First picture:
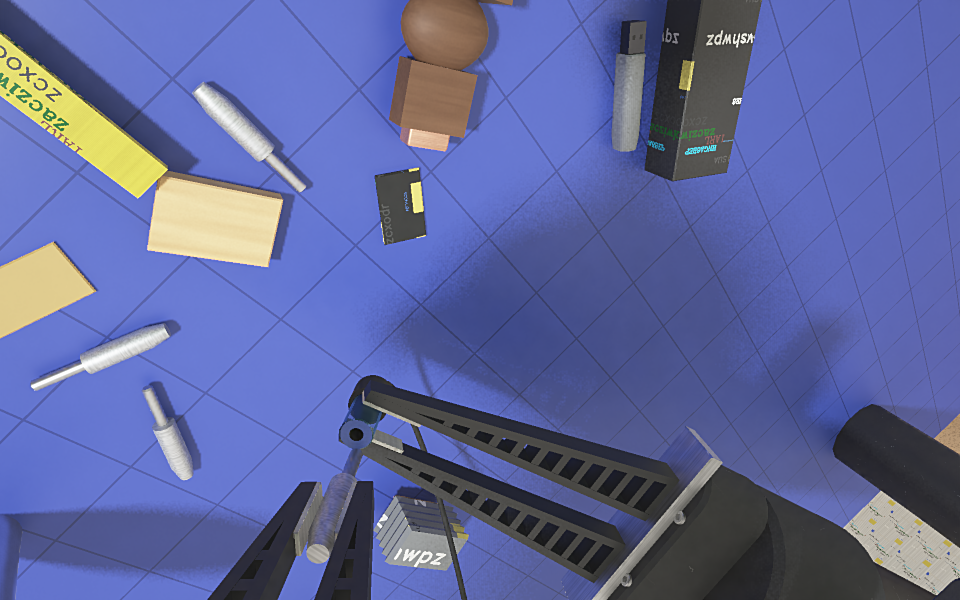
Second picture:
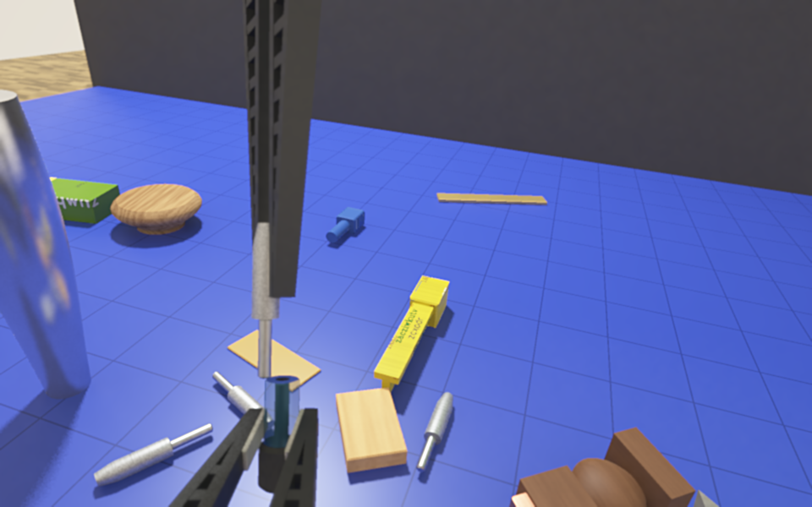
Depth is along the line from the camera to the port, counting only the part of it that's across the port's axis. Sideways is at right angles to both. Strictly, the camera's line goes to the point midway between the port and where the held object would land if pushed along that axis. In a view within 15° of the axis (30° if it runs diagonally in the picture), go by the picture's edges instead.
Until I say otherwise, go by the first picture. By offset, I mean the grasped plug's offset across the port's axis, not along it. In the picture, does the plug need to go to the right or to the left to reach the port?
It needs to go to the left.
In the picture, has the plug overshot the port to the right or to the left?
It has overshot to the right.
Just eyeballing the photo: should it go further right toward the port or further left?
It should go further left.
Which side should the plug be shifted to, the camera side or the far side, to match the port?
The camera side, 5.2 mm.
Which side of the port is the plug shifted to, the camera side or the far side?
The far side, 5.2 mm.
